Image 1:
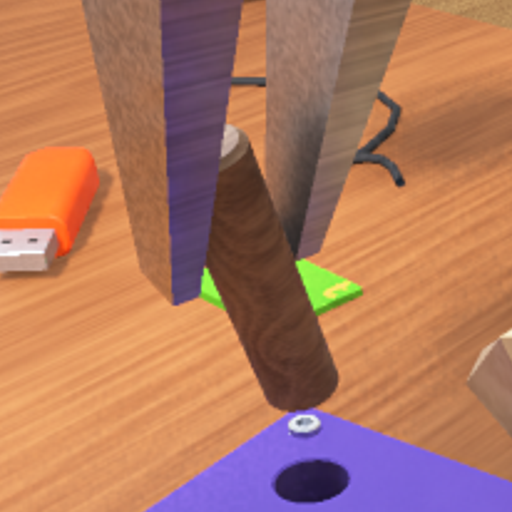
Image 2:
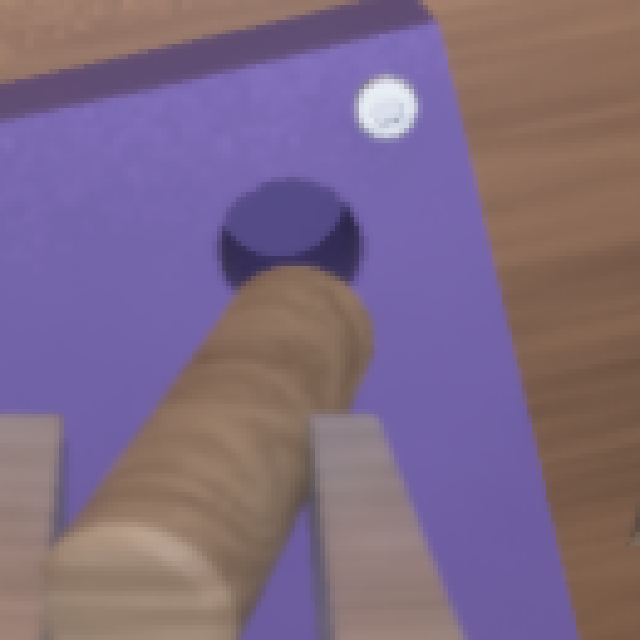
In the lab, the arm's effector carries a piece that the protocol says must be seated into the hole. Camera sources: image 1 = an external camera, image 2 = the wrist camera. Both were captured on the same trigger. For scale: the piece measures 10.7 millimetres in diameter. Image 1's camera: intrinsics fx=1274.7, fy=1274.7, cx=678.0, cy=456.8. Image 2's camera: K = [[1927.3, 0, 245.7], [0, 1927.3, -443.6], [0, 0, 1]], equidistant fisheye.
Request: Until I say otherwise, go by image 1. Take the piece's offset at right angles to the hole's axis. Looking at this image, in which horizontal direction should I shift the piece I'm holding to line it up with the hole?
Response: To the left.
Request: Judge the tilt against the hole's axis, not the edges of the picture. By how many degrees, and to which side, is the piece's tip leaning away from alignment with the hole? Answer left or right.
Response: 11 degrees, right
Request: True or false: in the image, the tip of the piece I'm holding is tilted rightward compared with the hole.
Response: True
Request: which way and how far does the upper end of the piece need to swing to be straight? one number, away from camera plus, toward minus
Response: +11°
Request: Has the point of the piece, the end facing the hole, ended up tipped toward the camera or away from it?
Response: Away from it
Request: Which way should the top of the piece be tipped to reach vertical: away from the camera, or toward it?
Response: away
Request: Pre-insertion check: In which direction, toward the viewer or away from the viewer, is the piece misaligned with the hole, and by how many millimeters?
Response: Toward the viewer, 1 mm
